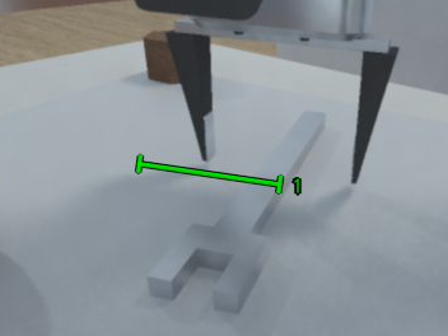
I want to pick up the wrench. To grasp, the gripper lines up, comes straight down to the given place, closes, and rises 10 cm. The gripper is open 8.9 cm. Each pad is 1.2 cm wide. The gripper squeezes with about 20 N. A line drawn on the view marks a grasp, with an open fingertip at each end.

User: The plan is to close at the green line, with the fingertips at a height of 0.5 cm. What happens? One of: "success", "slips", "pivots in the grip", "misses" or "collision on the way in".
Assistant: collision on the way in
